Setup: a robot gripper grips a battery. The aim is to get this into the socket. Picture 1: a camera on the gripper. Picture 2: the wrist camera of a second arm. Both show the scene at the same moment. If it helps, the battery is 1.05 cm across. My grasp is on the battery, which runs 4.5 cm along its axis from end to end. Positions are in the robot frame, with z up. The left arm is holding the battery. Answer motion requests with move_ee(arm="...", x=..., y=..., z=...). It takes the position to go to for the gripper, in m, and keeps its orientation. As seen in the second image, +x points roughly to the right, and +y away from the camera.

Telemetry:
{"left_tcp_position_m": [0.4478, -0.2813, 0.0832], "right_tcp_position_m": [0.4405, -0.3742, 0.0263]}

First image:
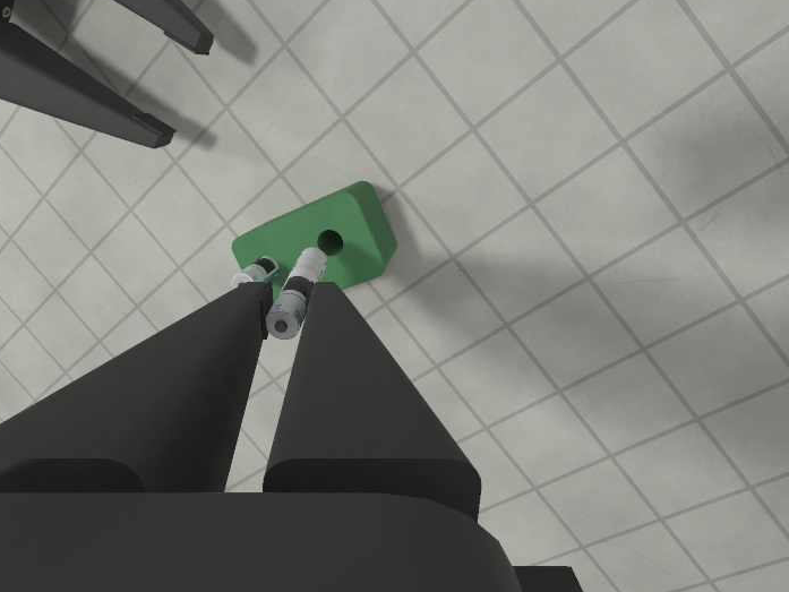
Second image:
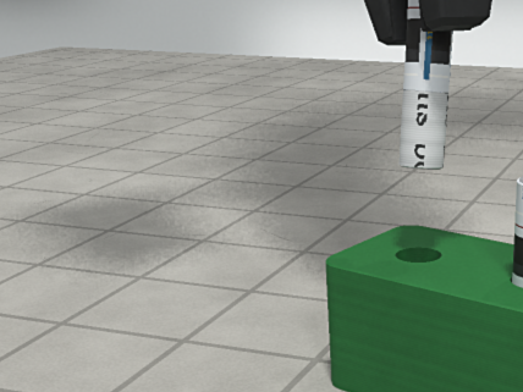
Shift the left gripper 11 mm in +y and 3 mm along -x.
move_ee(arm="left", x=0.4448, y=-0.2703, z=0.0832)
